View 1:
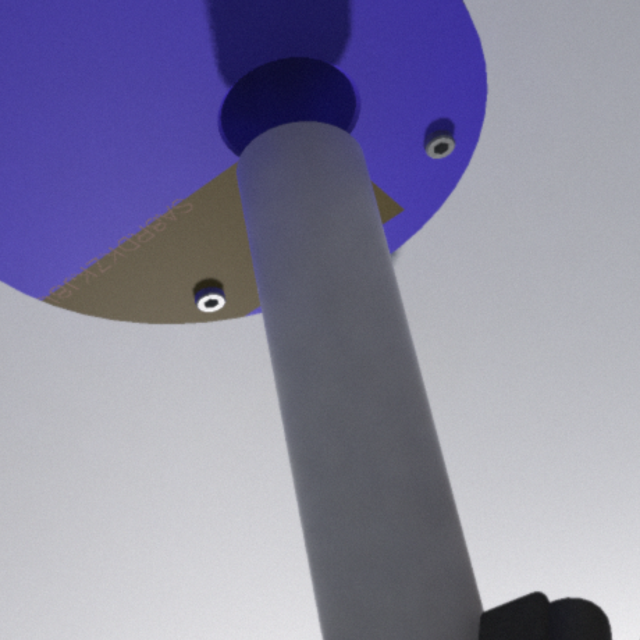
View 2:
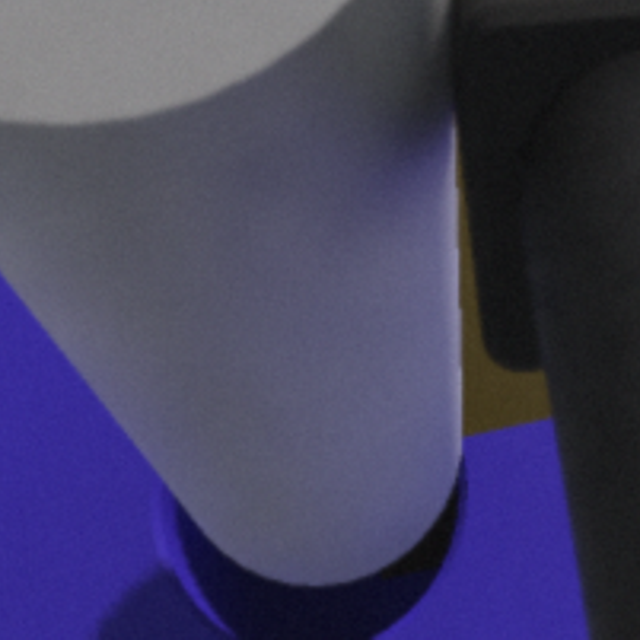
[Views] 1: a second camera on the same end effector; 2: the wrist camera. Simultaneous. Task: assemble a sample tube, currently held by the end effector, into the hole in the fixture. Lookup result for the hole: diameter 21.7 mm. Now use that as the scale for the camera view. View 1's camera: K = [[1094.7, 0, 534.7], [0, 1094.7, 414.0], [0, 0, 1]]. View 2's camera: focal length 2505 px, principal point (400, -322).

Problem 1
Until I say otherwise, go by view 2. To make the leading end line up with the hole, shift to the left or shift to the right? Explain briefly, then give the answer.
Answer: Leading end at (317, 433), hole at (308, 492)
Gap along the axis ≈ 7.9 mm
Pushed straight in, it lands at (332, 455)
Its miss has a component of 24.2 px to the right
Scale that way ≈ 13.82 px/mm
Offset = 24.2 / 13.82 = 1.8 mm
Final answer: left

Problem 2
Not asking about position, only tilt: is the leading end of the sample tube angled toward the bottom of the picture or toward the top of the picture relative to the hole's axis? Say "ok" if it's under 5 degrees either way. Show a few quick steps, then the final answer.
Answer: Leading end at (317, 433)
50 mm back along its center line: (262, 277)
If it were straight, that would be at (182, 241)
The difference has a component of 37.6 px toward the bottom of the picture
At about 19.33 px/mm, that's 37.6 / 19.33 = 1.9 mm
Its back end leans asin(1.9 / 50) = 2° that way, so its leading end points toward the top of the picture
Final answer: ok

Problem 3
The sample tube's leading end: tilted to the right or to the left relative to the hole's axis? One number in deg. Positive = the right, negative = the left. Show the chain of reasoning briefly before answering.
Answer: Leading end at (317, 433)
50 mm back along its center line: (262, 277)
If it were straight, that would be at (182, 241)
The difference has a component of 80.3 px to the right
At about 19.21 px/mm, that's 80.3 / 19.21 = 4.2 mm
Its back end leans asin(4.2 / 50) = 5° that way, so its leading end points to the left
Final answer: -5

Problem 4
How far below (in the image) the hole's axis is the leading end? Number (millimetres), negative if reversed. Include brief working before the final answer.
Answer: Leading end at (317, 433), hole at (308, 492)
Gap along the axis ≈ 7.9 mm
Pushed straight in, it lands at (332, 455)
Its miss has a component of 36.7 px toward the top of the picture
Scale that way ≈ 14.4 px/mm
Offset = 36.7 / 14.4 = 2.5 mm
Final answer: -2.5
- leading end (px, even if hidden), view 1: (300, 164)
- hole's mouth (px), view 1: (290, 115)
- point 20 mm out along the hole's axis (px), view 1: (324, 207)
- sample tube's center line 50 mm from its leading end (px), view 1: (360, 432)
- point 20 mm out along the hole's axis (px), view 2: (263, 437)
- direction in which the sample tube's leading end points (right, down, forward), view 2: [0.03, 0.43, 0.90]
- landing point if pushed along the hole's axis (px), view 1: (288, 129)

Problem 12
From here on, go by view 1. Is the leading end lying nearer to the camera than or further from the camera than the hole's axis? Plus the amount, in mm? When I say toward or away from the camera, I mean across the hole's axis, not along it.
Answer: further, 2.9 mm

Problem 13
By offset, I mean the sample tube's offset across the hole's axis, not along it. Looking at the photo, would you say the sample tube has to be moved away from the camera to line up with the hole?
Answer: No
